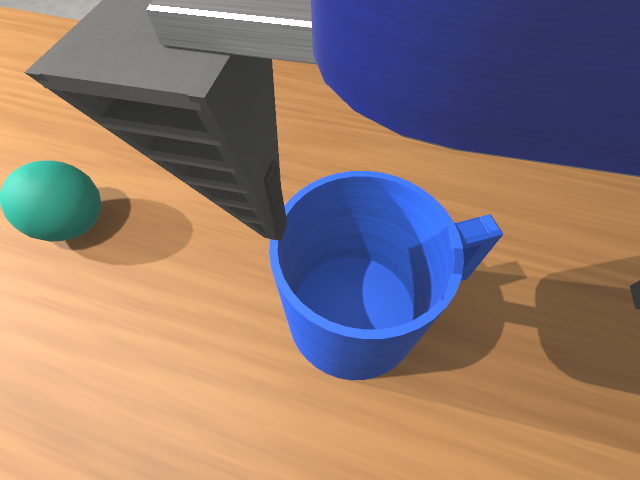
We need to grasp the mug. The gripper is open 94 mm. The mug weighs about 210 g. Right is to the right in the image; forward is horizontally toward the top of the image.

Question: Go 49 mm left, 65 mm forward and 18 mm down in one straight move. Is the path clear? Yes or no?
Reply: Yes
